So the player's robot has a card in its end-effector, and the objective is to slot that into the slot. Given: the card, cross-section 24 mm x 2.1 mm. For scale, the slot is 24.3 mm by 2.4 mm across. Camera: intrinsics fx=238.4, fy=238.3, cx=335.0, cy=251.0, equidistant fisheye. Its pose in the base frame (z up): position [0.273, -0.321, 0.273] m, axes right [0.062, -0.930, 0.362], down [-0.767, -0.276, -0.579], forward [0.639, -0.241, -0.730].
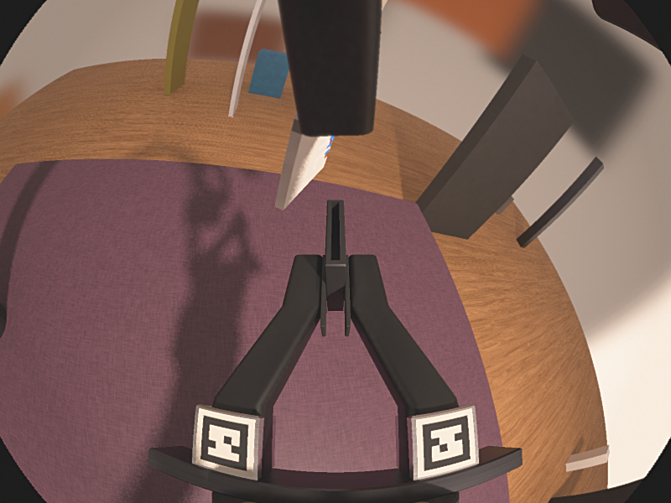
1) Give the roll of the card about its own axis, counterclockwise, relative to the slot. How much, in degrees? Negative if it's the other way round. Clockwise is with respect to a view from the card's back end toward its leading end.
-19
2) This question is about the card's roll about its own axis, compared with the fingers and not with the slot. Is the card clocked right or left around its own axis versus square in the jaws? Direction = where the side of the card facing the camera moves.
Left
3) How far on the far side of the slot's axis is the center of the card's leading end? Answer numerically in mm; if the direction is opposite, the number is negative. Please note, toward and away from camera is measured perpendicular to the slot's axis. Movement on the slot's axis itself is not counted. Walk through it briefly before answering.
Leading end at (302, 184), slot at (335, 227)
Gap along the axis ≈ 16.4 mm
Pushed straight in, it lands at (307, 230)
Its miss has a component of 0.8 px toward the camera
Scale that way ≈ 2.39 px/mm
Offset = 0.8 / 2.39 = 0.3 mm
Answer: -0.3
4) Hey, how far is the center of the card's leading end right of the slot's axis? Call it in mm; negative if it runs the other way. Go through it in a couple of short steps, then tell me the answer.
Leading end at (302, 184), slot at (335, 227)
Gap along the axis ≈ 16.4 mm
Pushed straight in, it lands at (307, 230)
Its miss has a component of 28.0 px left
Scale that way ≈ 3.39 px/mm
Offset = 28.0 / 3.39 = 8.3 mm
Answer: -8.3
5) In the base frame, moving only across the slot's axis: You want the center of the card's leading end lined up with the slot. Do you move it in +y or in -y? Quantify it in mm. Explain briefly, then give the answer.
Move right ≈ 8.3 mm, along [0.14, -0.92, 0.36]
Move away from the camera ≈ 0.3 mm, along [0.99, 0.14, -0.05]
y: 8.3 × -0.92 + 0.3 × 0.14 = -7.6 mm
Answer: -y, 7.6 mm
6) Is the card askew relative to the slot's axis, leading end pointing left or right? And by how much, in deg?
Left, 18°
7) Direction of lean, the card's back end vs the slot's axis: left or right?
Right
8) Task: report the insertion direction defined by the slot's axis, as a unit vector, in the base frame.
[0.00, -0.36, -0.93]
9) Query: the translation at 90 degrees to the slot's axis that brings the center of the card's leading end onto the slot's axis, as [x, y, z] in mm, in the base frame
[1.5, -7.6, 2.9]
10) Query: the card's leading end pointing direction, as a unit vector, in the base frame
[-0.04, -0.06, -1.00]
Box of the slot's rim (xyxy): [330, 202, 340, 260]
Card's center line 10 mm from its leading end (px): (312, 149)
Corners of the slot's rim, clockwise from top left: (331, 202), (339, 202), (340, 260), (330, 260)
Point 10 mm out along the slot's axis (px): (335, 201)
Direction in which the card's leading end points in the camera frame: [-0.31, 0.62, 0.72]
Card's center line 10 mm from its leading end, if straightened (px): (298, 148)
